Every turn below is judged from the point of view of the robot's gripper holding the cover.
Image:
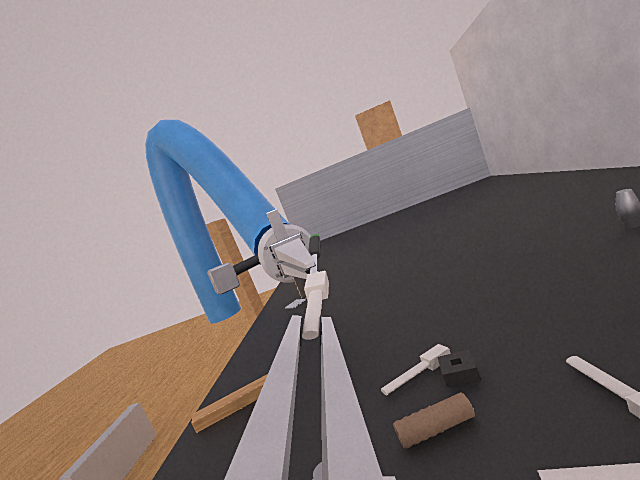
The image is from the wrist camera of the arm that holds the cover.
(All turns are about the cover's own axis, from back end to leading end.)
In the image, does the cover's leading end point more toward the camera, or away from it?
Away

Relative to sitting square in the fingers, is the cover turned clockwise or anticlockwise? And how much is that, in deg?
17 degrees anticlockwise
